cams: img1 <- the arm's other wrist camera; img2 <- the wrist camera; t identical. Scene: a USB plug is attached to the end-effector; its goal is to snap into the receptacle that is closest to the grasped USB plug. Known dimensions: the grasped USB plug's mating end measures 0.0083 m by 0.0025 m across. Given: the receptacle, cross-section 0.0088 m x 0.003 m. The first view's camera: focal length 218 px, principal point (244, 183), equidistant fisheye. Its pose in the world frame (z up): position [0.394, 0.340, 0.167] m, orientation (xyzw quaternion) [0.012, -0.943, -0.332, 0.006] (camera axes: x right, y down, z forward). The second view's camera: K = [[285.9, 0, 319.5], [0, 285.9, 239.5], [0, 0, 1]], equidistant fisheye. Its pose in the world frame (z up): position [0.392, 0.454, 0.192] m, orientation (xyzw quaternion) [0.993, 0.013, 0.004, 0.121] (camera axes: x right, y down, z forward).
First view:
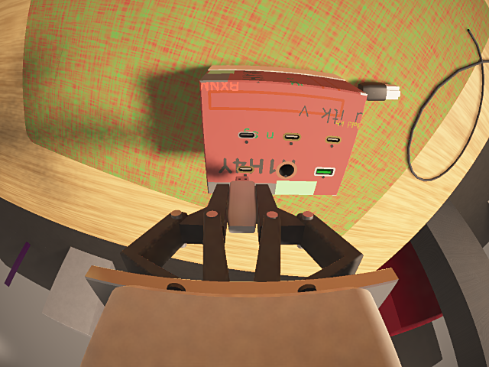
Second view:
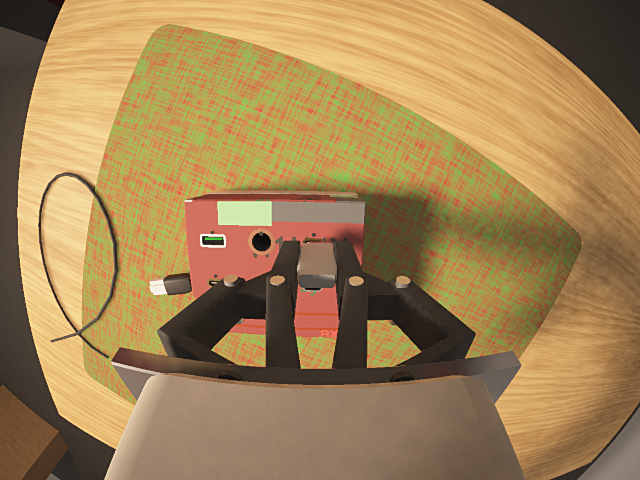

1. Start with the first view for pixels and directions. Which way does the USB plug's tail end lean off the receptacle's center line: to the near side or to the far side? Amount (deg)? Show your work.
Tip at (242, 177)
30 mm back along its center line: (242, 212)
If it were straight, that would be at (242, 214)
The difference has a component of 2.0 px to the near side
At about 1.39 px/mm, that's 2.0 / 1.39 = 1.4 mm
Its tail end leans asin(1.4 / 30) = 3° that way, so its tip points to the far side
So: 3° to the near side
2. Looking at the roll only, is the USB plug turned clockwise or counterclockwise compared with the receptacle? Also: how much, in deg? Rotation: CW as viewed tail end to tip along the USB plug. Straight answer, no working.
1° counterclockwise
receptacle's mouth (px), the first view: (245, 169)
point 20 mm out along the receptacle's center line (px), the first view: (245, 190)
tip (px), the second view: (317, 243)
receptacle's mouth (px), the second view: (313, 243)
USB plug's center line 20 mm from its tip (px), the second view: (317, 258)
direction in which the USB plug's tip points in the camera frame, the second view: [-0.01, -0.29, 0.96]
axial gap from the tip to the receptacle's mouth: 6.6 mm
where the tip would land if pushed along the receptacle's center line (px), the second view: (317, 240)
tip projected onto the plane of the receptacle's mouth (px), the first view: (242, 171)
